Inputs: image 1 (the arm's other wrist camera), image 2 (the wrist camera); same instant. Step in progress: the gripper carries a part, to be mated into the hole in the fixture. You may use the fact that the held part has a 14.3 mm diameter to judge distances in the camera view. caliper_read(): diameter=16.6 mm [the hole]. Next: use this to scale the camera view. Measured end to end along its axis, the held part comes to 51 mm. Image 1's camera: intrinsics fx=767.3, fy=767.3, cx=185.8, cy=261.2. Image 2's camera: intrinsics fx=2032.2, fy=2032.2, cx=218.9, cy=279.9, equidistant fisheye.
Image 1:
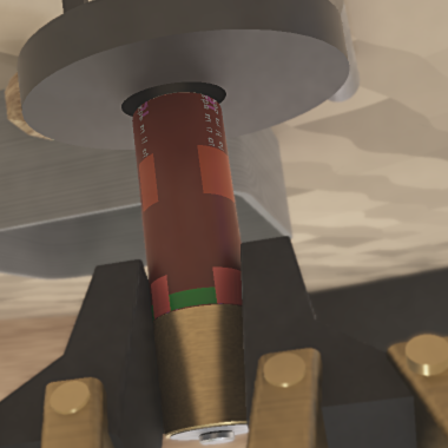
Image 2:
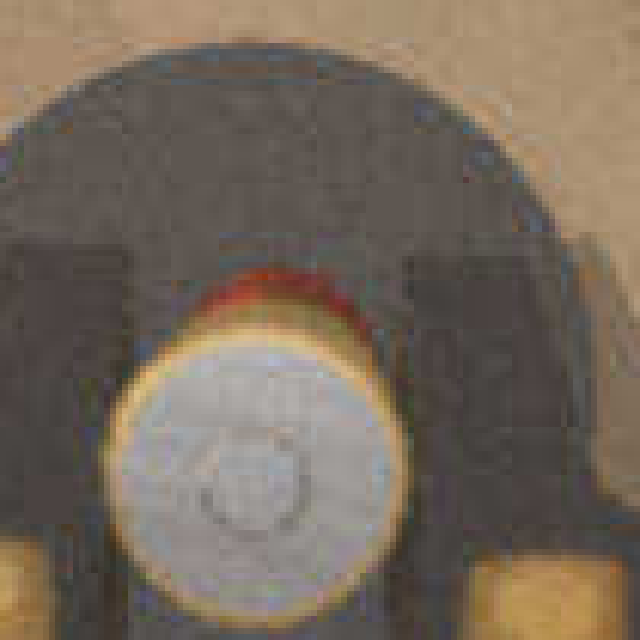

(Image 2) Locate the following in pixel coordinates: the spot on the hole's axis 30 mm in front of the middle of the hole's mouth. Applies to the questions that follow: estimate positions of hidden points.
x=277, y=351
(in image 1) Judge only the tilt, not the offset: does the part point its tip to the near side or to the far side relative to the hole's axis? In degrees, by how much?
far side, 11.9°
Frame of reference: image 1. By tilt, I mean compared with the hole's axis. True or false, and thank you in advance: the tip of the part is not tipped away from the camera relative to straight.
False
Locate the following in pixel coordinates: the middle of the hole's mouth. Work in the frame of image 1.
x=173, y=101
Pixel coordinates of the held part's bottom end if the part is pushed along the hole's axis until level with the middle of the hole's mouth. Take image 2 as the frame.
x=276, y=367
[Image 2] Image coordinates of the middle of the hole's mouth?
x=273, y=395
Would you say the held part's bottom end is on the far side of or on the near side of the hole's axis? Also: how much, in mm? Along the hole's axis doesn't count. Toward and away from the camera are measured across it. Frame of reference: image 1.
far side, 2.0 mm
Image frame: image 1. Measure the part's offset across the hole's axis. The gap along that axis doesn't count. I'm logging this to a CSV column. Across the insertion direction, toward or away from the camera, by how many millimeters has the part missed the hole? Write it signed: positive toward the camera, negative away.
-2.0
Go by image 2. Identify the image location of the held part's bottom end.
x=276, y=365
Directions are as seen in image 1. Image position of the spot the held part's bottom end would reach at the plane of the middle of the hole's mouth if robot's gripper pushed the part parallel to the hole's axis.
x=175, y=105
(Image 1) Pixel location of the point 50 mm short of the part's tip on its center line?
x=216, y=432
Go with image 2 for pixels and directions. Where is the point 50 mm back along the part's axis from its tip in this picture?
x=256, y=479
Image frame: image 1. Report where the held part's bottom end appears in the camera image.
x=176, y=114
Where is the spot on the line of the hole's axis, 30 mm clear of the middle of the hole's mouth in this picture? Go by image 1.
x=199, y=291
